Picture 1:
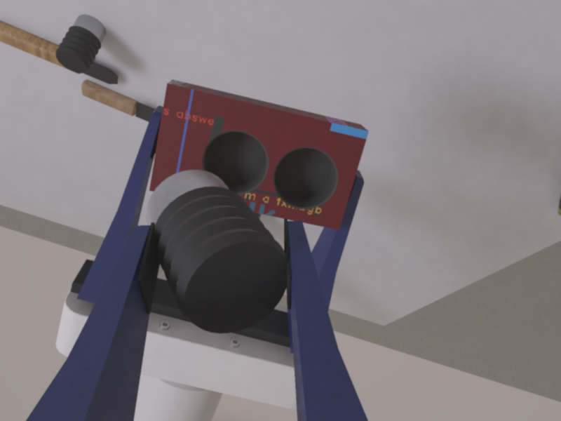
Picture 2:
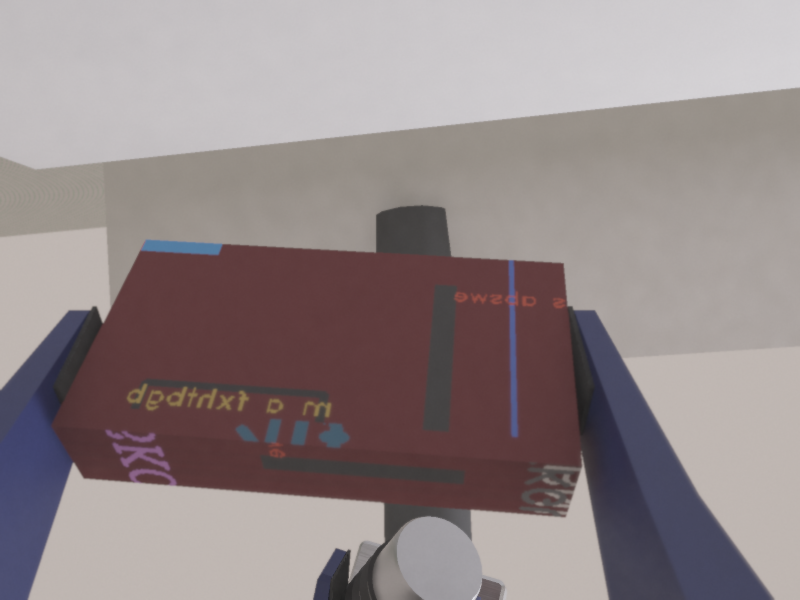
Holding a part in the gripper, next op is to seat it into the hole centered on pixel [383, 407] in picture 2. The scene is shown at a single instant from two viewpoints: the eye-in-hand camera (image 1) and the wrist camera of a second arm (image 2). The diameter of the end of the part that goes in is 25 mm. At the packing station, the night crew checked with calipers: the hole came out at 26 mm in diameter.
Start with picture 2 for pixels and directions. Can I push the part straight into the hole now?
No. Tilt the part's tail end 24 degrees to the right and 4 degrees further from the camera, pivoting on its tip. Move the part 12.5 mm to the left. Then slide it straight in.
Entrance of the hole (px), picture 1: (235, 163)
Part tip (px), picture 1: (188, 207)
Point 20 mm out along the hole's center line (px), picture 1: (234, 176)
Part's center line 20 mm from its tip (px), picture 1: (210, 243)
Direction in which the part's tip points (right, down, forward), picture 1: [-0.42, -0.47, 0.78]
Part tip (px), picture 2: (440, 560)
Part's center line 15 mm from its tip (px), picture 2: (415, 585)
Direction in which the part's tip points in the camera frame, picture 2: [0.40, -0.67, -0.63]
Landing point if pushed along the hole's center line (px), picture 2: (450, 408)
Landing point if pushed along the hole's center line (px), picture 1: (206, 154)
